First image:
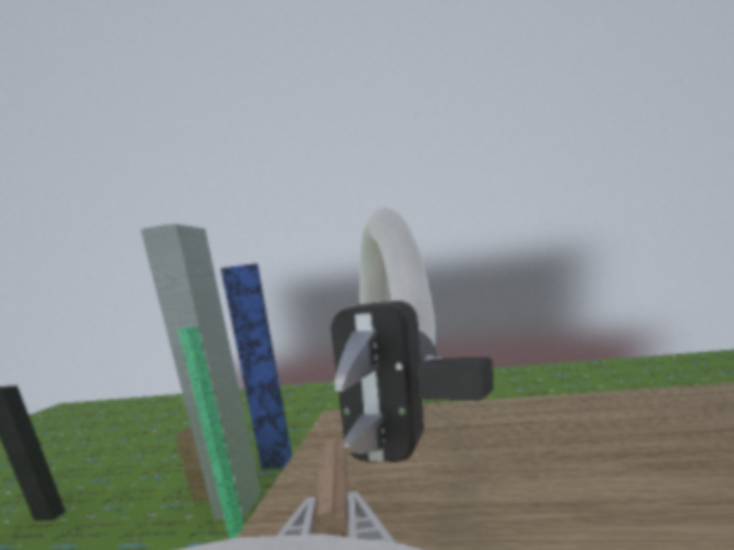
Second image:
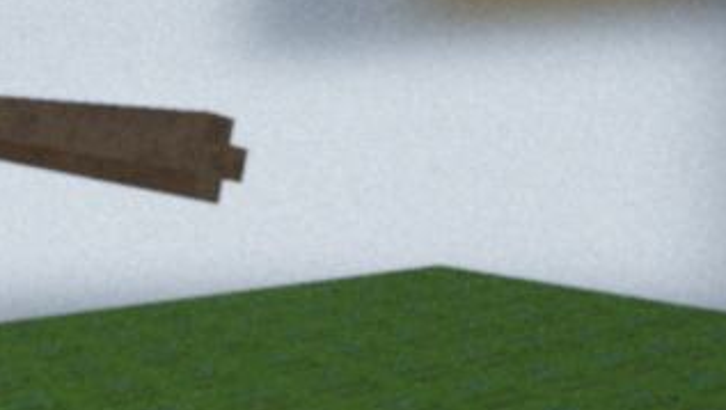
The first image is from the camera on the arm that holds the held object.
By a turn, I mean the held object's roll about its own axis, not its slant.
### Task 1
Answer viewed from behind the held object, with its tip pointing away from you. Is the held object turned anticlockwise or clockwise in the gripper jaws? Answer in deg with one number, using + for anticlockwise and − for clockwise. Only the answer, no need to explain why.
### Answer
+13
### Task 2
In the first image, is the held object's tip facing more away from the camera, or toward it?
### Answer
away
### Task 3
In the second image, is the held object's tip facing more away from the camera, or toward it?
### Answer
toward
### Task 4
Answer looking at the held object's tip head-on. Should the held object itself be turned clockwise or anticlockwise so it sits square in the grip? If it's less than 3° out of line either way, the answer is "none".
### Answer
anticlockwise
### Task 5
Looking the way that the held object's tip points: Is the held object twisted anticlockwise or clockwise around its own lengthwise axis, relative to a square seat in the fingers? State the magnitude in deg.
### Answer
anticlockwise, 13°
